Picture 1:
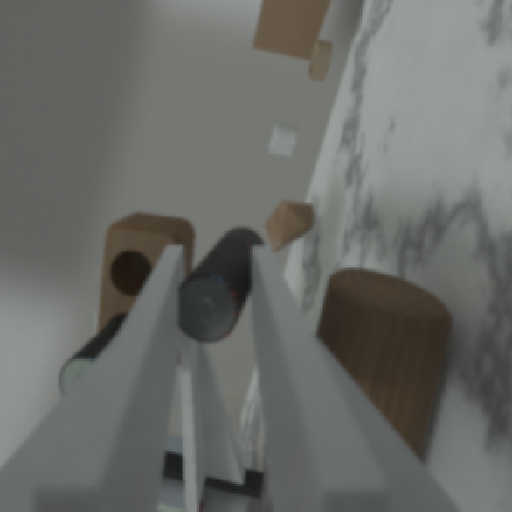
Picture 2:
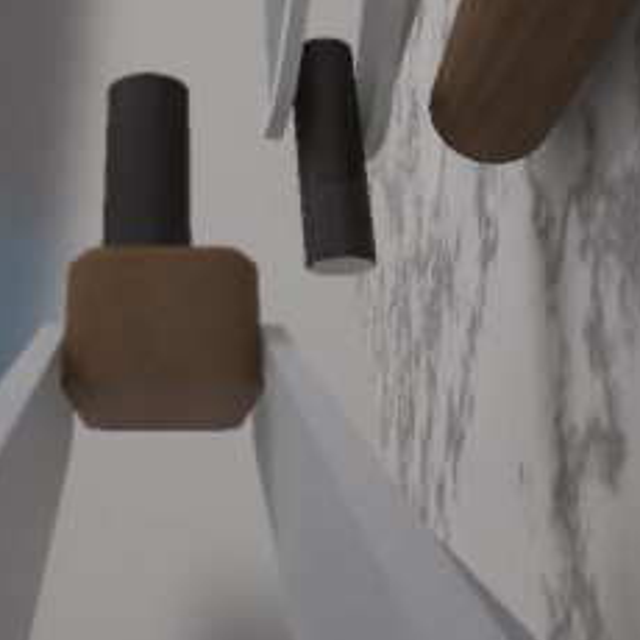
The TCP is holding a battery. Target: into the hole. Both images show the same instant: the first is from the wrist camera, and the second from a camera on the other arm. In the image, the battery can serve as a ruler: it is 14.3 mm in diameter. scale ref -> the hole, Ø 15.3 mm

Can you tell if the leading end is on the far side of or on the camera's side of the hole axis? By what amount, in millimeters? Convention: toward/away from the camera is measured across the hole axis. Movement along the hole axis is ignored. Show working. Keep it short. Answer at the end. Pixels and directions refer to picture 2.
Picture 2: leading end at (341, 267), hole at (148, 306)
Picture 1: leading end at (242, 250), hole at (131, 273)
Let g be the gap along the axis, d the offset away from picture 2's camera, and s the offset to the right in picture 2
s ≈ 36.6 mm
In picture 2 it looks 7.8 mm out along the axis: 0.97 g - 0.24 d + 0.03 s = 7.8
In picture 1 it looks 15.3 mm across the axis (down is positive): -0.65 d + 0.76 s = 15.3
Solving: g = 11.7 mm, d = 19.3 mm
Answer: 19.3 mm to the far side

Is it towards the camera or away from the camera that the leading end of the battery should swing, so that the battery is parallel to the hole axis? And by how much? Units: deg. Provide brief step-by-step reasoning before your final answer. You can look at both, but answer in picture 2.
Leading end at (341, 267)
50 mm back along its center line: (320, 52)
If it were straight, that would be at (320, 52)
The difference has a component of 0.0 px away from the camera
At about 2.23 px/mm, that's 0.0 / 2.23 = 0.0 mm
Its back end leans asin(0.0 / 50) = 0° that way
Answer: 0°
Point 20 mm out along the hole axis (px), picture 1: (107, 292)
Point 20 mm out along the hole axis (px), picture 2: (149, 200)
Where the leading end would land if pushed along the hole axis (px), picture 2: (347, 326)
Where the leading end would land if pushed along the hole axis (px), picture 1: (248, 241)
